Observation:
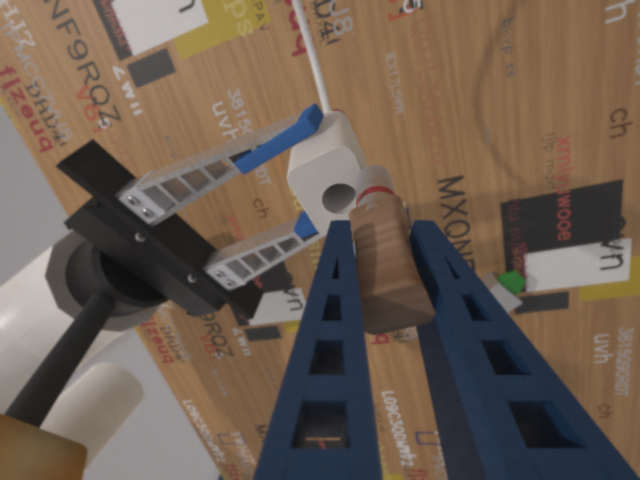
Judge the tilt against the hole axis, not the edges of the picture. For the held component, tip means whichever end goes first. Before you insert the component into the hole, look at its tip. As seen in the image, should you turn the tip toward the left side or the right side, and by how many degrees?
The left side, 4 degrees
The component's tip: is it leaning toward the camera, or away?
away
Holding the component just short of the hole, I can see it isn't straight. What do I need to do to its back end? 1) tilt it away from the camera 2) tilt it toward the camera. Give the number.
1
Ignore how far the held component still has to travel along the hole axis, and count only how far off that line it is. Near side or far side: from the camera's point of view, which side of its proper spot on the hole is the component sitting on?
Near side
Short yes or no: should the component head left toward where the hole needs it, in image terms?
Yes
